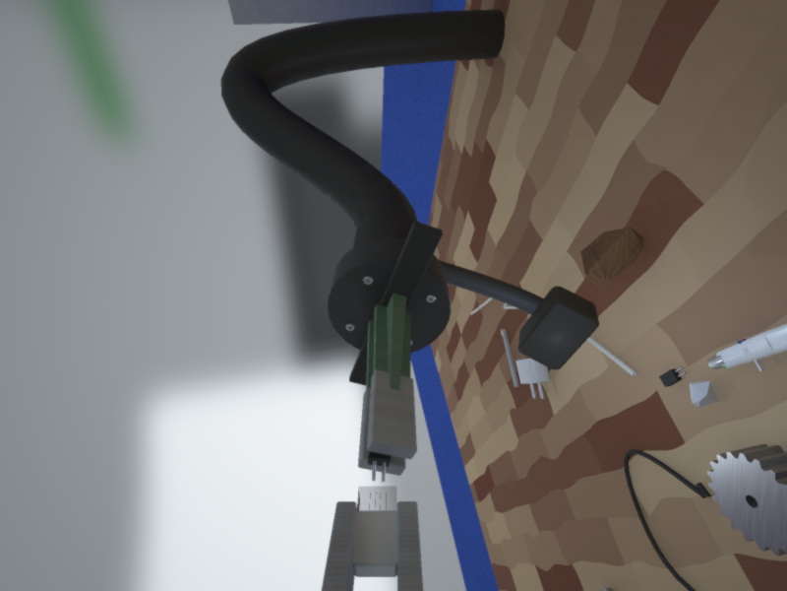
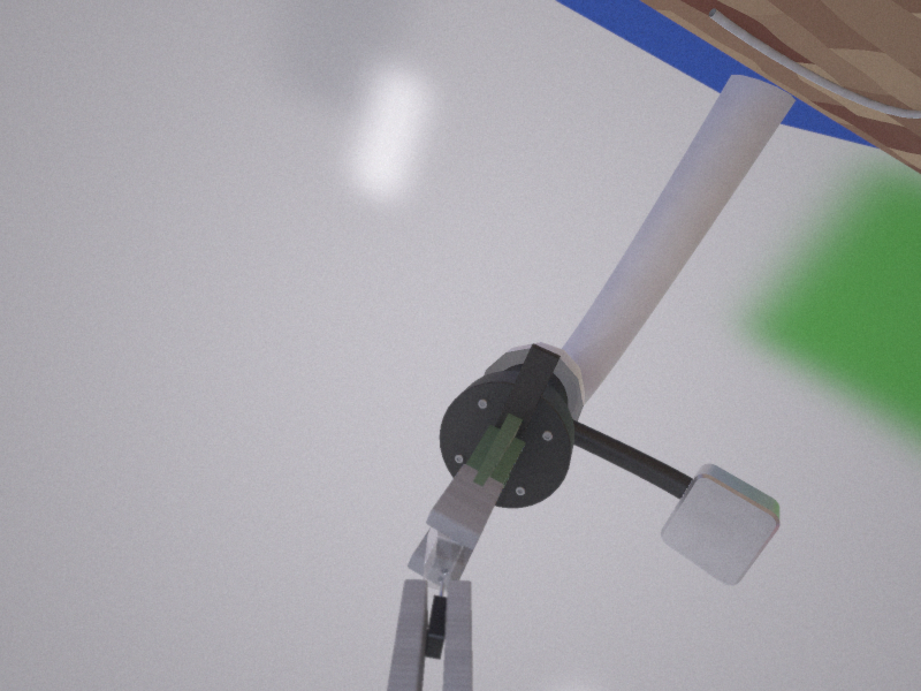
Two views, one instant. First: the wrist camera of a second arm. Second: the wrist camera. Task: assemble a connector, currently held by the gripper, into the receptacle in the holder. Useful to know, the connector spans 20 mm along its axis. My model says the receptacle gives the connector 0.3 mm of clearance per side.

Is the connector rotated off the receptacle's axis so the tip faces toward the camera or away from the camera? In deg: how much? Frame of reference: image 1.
toward, 3 degrees

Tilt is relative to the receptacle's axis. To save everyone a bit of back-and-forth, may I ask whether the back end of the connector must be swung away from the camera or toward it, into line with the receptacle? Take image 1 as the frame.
Toward

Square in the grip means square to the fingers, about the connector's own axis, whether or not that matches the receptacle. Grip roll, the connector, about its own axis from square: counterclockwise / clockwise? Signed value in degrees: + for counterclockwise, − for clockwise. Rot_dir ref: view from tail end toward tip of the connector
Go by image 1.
-8

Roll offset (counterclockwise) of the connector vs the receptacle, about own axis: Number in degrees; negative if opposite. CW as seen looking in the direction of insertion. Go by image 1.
11

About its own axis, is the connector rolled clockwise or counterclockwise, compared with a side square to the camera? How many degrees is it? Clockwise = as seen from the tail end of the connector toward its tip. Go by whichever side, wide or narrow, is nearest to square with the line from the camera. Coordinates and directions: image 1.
Hard to tell from this view: probably between 13 degrees clockwise and 20 degrees counterclockwise. I'd look again from closer, or from another side.

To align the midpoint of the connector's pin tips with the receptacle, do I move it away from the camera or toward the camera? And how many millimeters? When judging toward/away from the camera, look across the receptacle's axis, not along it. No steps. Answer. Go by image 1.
0 mm

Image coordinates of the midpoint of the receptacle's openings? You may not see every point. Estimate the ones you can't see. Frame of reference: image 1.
(378, 492)

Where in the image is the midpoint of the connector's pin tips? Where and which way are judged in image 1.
(378, 480)

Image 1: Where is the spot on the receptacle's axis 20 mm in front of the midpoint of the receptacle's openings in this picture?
(379, 441)

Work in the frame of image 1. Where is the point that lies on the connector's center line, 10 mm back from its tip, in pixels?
(379, 455)

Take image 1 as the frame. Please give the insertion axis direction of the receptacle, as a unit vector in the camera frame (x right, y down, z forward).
[0.00, 0.60, -0.80]

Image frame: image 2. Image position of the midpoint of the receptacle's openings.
(442, 575)

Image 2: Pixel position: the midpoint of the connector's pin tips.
(442, 586)

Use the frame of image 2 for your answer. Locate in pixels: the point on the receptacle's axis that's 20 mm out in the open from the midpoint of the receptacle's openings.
(439, 633)

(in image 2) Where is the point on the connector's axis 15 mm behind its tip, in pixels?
(436, 629)

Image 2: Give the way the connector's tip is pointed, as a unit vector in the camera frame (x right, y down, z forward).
[0.06, -0.30, 0.95]

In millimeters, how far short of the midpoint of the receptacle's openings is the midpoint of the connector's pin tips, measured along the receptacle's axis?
4 mm

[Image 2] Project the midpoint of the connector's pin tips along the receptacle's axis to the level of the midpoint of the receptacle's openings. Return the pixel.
(442, 575)

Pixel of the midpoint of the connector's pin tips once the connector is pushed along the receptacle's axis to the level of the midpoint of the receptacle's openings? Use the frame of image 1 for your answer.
(378, 492)
